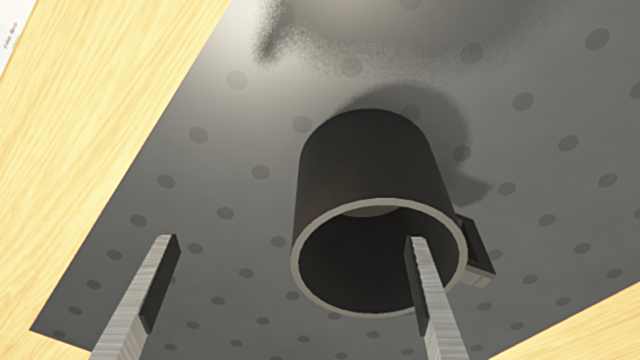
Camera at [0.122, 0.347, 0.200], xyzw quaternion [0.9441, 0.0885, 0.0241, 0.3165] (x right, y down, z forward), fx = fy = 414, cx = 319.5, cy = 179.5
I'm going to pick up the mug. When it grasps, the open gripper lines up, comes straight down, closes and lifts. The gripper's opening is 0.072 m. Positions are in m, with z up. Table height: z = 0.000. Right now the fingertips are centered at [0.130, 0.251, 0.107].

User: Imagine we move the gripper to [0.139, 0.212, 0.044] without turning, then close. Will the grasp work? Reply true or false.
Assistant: true

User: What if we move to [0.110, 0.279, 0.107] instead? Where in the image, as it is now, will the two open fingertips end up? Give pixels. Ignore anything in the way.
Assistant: [105, 162] and [368, 163]

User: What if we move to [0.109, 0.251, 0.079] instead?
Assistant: [144, 181] and [340, 182]

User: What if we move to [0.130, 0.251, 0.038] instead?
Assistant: [221, 132] and [381, 133]
